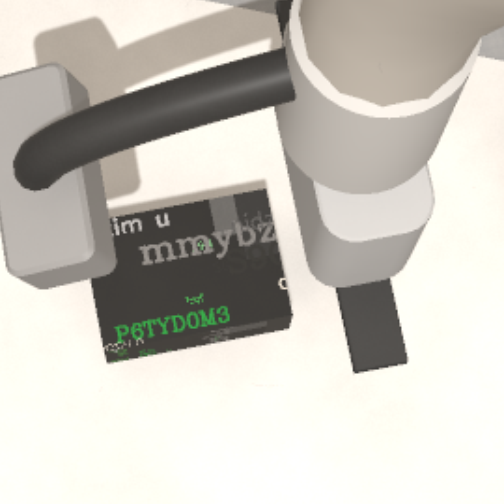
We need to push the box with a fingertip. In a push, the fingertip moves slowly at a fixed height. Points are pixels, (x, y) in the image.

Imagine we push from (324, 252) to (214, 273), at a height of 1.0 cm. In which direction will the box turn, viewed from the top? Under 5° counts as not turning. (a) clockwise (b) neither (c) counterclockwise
b
